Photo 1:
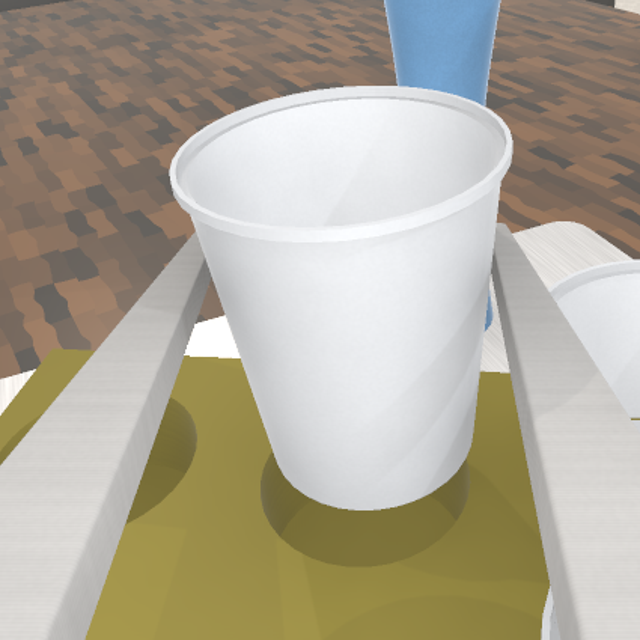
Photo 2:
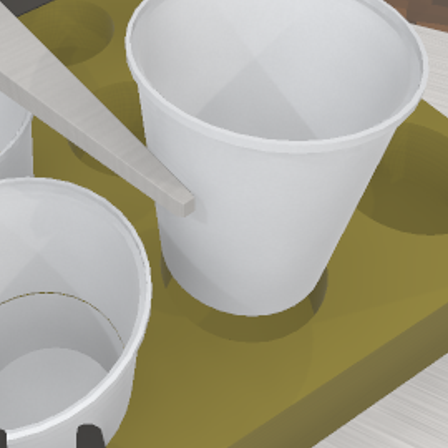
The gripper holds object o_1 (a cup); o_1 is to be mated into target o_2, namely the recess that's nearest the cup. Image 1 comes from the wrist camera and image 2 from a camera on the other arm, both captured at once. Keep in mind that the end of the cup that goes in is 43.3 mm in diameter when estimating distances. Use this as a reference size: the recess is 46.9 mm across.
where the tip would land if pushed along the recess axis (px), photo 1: (375, 472)
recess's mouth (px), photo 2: (242, 263)
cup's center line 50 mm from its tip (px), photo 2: (262, 103)

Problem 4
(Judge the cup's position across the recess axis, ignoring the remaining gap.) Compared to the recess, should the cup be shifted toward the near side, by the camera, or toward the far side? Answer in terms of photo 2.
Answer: Toward the far side, 2.2 mm.
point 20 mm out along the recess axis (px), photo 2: (247, 219)
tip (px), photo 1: (373, 428)
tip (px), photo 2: (241, 242)
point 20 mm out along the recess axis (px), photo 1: (361, 407)
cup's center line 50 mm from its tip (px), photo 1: (351, 230)

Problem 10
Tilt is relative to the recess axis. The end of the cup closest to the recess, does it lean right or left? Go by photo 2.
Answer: It leans left.
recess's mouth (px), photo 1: (365, 475)

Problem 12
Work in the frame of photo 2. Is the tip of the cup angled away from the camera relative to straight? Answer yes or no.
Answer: no

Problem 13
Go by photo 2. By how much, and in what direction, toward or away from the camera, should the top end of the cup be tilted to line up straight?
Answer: 2° toward the camera
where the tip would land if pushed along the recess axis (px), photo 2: (238, 269)
